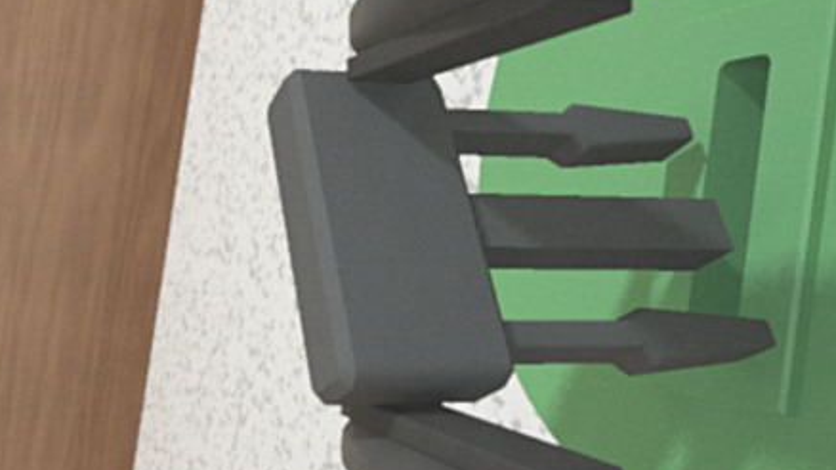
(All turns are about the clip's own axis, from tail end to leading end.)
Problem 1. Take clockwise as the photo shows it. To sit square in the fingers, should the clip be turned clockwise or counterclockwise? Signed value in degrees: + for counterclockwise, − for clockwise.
-26
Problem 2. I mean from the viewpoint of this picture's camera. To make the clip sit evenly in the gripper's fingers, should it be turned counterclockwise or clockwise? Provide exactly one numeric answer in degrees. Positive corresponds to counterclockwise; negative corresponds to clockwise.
-26
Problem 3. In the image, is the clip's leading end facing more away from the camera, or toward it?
away
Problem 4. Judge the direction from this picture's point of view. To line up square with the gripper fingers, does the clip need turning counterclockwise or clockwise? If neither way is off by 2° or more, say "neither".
clockwise
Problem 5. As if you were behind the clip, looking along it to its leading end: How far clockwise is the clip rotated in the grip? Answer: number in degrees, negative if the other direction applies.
-26
